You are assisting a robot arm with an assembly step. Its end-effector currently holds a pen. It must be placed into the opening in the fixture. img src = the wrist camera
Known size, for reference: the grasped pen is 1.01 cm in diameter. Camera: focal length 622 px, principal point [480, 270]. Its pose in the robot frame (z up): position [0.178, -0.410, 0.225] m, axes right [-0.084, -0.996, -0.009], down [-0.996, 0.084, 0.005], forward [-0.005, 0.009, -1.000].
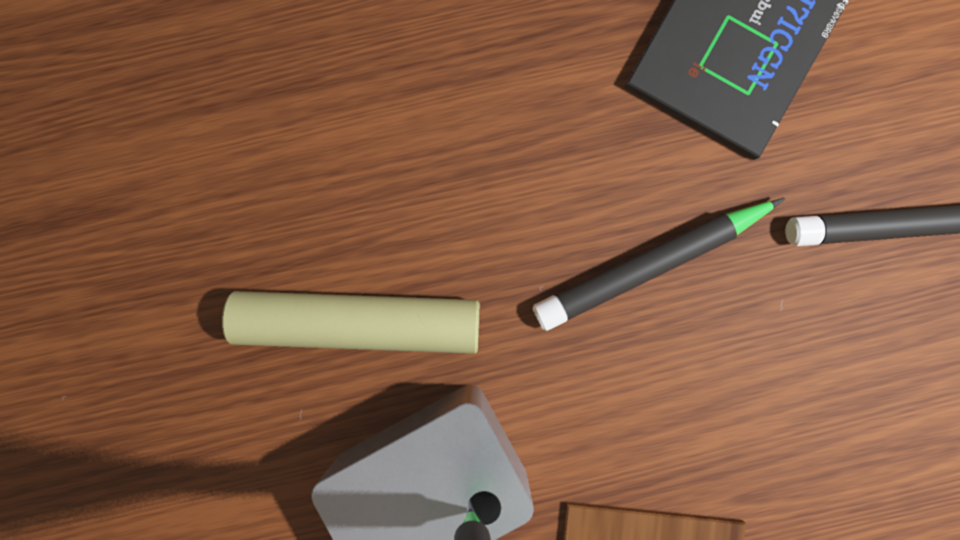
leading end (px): [470, 510]
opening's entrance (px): [484, 508]
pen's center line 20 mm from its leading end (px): [472, 536]
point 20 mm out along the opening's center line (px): [484, 535]
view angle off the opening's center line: 21°
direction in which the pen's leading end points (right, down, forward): [-0.04, 0.02, 1.00]
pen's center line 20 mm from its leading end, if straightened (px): [468, 538]
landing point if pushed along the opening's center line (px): [470, 509]
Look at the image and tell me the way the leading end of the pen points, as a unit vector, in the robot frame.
[-0.02, 0.05, -1.00]
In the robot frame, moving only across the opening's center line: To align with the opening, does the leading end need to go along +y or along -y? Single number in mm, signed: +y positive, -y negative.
-4.4
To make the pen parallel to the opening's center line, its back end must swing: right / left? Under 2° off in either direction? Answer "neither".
left
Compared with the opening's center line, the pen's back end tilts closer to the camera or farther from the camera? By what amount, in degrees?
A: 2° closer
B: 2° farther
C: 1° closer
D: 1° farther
A
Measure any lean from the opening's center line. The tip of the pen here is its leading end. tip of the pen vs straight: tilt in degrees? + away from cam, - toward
+2°
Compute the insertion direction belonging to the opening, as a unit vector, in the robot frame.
[0.00, 0.00, -1.00]
